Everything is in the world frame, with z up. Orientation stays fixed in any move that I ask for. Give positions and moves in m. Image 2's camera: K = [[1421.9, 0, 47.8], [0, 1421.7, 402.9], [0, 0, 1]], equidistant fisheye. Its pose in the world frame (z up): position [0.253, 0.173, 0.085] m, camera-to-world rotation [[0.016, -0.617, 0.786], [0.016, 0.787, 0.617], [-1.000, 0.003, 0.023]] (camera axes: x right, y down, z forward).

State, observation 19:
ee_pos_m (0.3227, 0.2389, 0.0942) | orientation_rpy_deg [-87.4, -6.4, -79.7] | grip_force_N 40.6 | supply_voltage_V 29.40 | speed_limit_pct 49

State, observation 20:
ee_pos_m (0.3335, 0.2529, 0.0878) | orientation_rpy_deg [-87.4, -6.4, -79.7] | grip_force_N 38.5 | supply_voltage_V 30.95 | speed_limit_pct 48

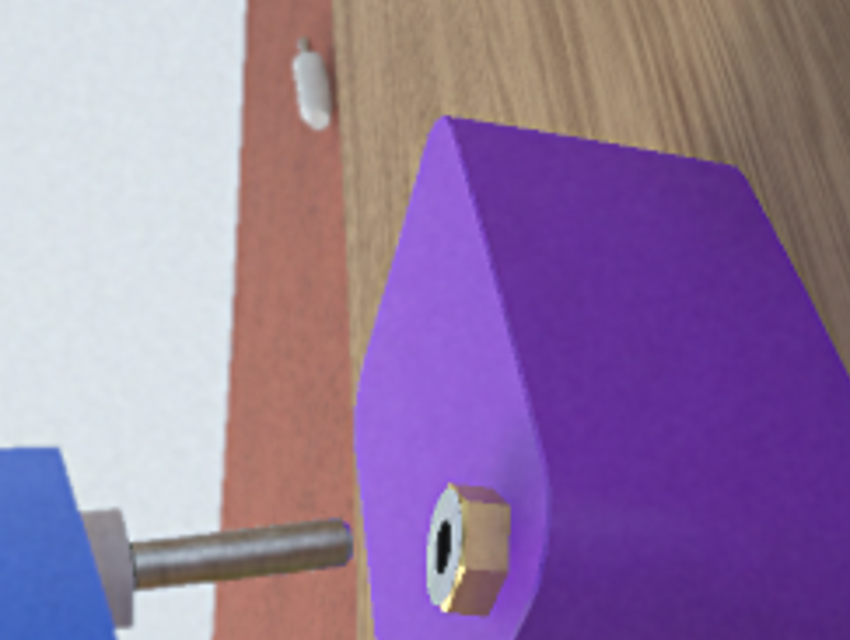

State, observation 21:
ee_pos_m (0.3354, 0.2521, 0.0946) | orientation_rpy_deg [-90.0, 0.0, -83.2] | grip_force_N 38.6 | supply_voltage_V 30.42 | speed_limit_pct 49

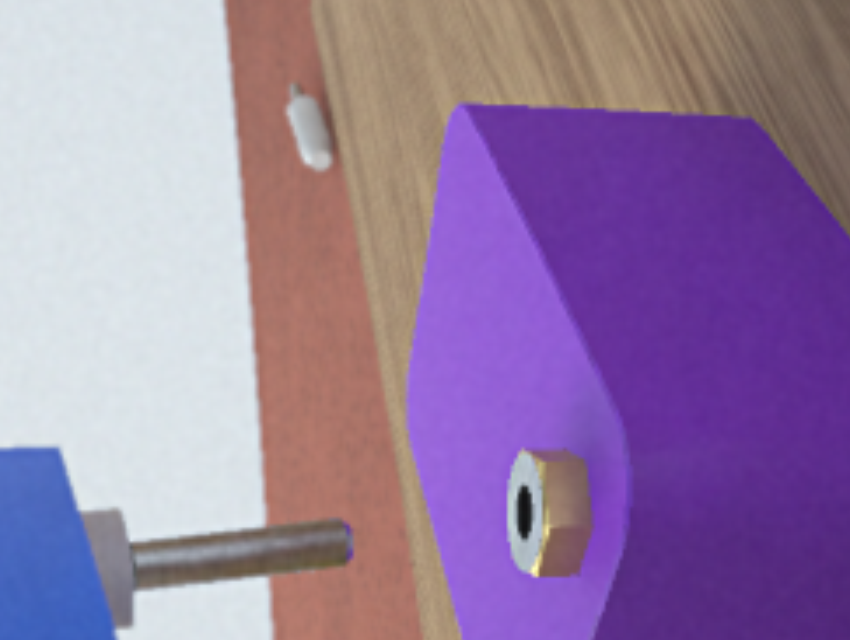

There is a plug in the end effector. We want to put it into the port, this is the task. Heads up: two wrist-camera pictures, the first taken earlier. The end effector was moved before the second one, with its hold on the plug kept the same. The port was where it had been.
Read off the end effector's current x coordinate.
0.3354 m

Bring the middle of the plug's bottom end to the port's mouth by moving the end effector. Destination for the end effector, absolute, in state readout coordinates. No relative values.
(0.3385, 0.2521, 0.0791)
